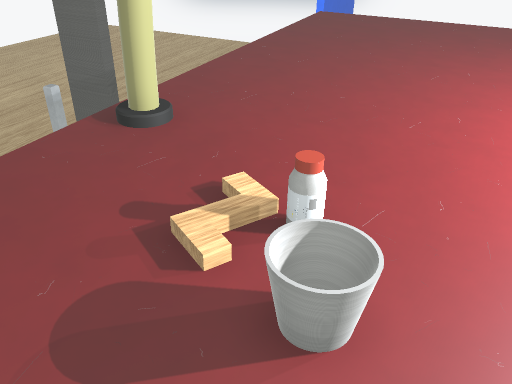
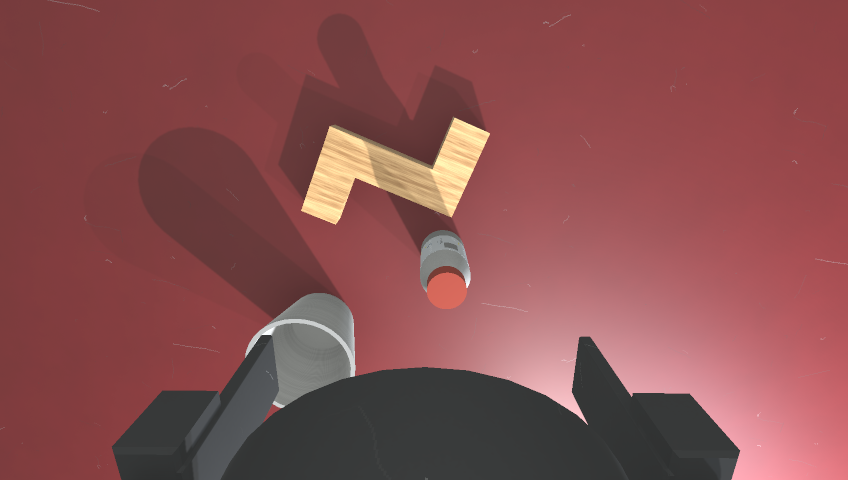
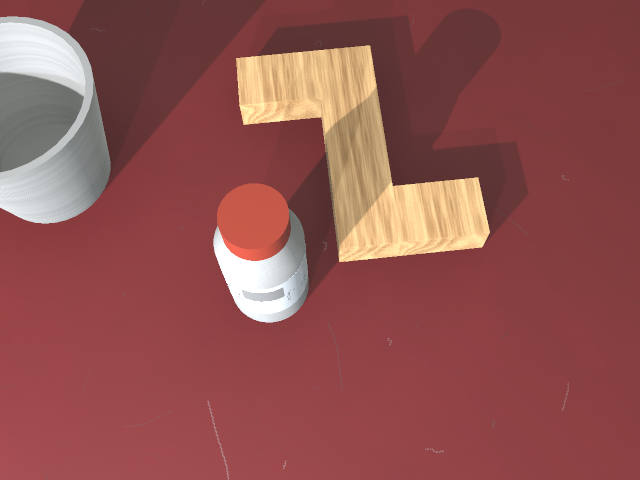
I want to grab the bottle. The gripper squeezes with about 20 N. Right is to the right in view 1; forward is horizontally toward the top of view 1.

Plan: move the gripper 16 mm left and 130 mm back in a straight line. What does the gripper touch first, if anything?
Nothing
